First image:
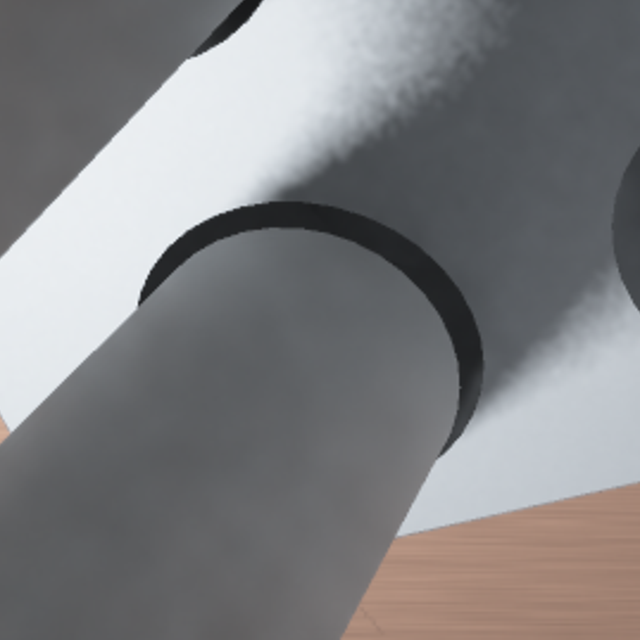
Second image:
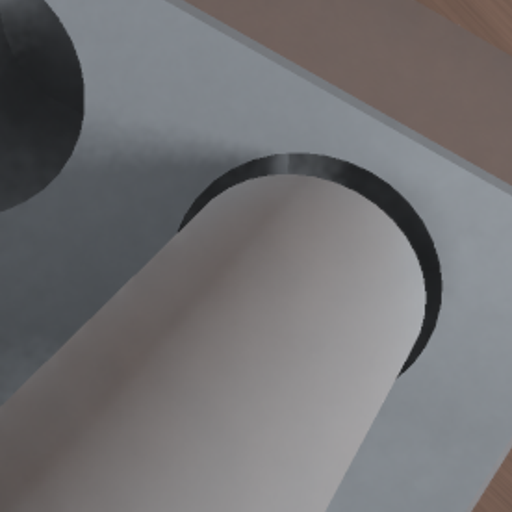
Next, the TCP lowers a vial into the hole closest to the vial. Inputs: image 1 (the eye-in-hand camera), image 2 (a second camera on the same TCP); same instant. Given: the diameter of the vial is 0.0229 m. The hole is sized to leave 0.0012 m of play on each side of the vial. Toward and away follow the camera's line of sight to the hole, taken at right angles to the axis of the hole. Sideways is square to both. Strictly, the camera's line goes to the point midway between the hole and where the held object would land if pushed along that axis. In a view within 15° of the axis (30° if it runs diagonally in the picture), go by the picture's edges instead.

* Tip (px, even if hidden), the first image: [306, 366]
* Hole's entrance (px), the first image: [310, 353]
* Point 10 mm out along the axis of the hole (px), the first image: [265, 434]
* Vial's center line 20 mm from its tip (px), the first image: [191, 521]
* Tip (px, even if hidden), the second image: [305, 283]
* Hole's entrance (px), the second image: [306, 281]
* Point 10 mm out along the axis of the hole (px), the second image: [271, 325]
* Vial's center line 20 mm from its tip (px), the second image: [216, 402]
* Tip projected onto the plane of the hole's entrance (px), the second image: [309, 279]
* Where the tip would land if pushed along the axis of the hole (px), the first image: [311, 357]

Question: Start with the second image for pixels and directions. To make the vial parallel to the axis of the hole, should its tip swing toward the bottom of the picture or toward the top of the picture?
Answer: Down

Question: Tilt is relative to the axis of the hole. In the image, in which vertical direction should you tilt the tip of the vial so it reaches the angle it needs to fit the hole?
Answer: Down

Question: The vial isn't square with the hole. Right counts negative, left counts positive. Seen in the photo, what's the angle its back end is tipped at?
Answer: 2.7°
